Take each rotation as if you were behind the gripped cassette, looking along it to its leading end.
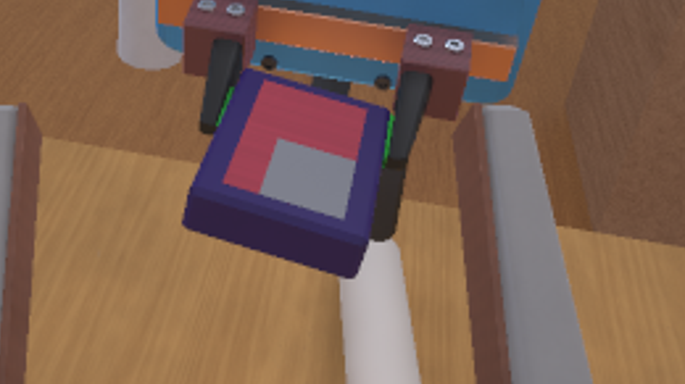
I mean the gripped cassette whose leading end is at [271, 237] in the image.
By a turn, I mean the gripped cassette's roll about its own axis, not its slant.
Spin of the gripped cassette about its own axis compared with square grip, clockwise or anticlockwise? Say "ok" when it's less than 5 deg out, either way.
anticlockwise
